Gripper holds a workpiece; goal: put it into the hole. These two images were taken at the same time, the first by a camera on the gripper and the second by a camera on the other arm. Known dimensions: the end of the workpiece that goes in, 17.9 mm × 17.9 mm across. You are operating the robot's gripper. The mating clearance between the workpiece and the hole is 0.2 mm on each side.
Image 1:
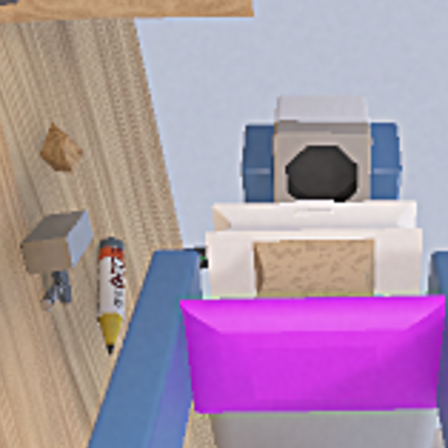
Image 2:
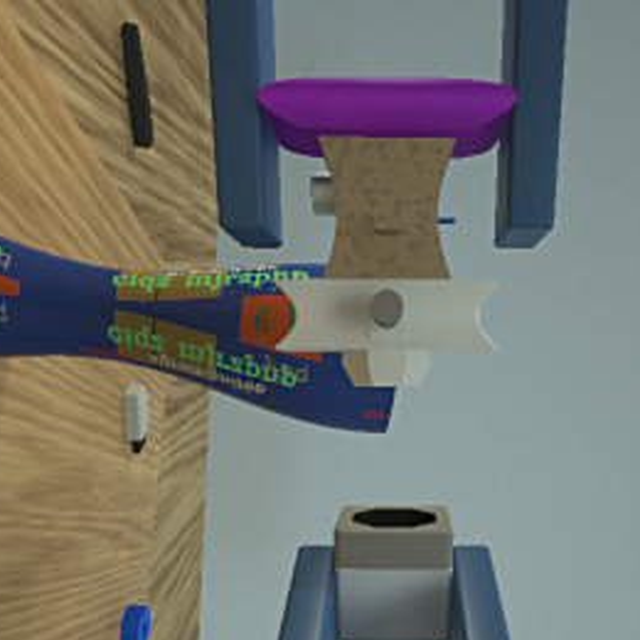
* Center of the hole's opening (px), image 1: (321, 178)
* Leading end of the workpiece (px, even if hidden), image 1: (315, 227)
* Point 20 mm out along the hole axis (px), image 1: (322, 218)
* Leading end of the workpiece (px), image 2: (386, 386)
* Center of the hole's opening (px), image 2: (394, 517)
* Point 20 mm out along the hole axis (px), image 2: (394, 424)
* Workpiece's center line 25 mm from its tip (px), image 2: (387, 254)
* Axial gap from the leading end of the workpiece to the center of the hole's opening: 27.5 mm
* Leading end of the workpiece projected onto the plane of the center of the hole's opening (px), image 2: (386, 515)
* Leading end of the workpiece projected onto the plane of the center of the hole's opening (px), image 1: (315, 171)

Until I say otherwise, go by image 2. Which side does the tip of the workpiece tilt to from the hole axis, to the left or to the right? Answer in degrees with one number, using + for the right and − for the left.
0

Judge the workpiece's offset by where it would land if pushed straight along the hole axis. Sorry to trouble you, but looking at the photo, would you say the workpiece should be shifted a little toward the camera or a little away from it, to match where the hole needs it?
toward

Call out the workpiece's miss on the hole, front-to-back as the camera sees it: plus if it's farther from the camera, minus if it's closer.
+2.1 mm

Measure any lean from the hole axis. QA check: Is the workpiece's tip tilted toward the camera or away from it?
The tip is tilted 3° toward the camera.
